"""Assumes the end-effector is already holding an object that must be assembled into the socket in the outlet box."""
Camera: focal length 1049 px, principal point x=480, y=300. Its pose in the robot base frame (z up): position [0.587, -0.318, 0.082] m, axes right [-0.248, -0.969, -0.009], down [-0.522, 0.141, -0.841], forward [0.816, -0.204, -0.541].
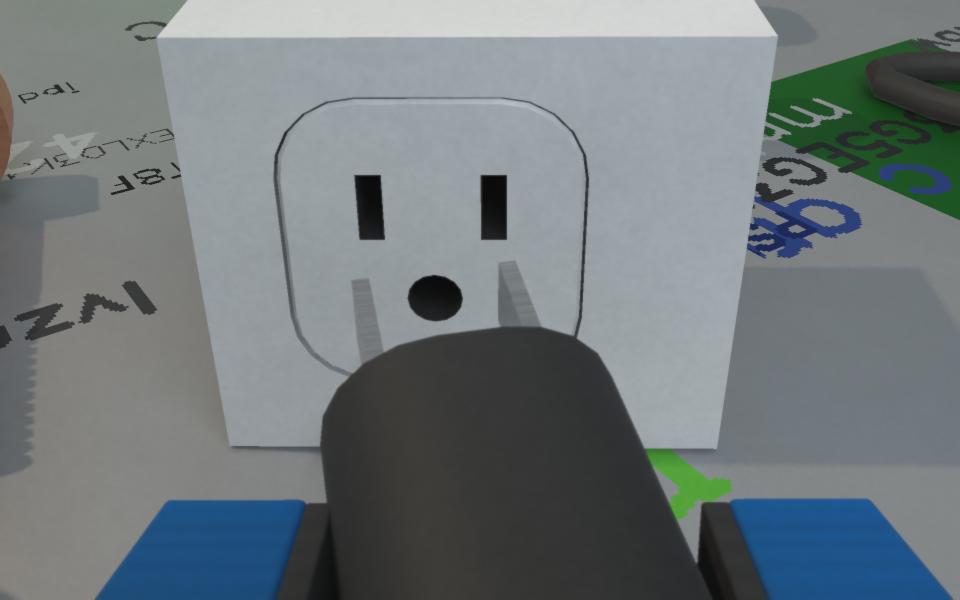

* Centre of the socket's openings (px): x=433, y=251
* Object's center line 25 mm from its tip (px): x=494, y=561
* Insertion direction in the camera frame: [0.02, -0.54, 0.84]
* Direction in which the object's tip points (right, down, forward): [-0.20, -0.60, 0.77]
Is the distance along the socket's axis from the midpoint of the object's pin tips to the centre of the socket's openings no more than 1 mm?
No
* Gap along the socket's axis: 17.6 mm
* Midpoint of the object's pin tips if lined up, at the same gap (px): x=422, y=348
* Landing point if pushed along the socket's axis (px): x=445, y=245
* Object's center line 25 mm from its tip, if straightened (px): x=417, y=545
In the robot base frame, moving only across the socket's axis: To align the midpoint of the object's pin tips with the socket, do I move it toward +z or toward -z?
-z
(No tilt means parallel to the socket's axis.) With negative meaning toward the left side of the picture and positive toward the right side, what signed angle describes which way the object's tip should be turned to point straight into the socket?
+13.0°
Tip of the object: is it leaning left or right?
Left.
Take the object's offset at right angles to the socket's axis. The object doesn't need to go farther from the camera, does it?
Yes, it does.
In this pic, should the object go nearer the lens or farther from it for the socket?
Farther
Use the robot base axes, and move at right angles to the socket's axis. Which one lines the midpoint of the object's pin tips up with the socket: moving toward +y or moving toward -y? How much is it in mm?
+y, 1.2 mm
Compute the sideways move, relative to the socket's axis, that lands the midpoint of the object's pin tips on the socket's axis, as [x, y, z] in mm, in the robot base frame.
[0.3, 1.2, -0.8]
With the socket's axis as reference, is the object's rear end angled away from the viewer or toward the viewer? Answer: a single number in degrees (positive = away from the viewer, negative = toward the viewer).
3.6
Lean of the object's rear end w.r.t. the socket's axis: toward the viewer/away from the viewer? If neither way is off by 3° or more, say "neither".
Away
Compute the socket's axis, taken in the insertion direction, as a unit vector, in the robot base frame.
[0.96, -0.27, 0.00]
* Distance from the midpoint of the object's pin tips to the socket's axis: 1.5 mm
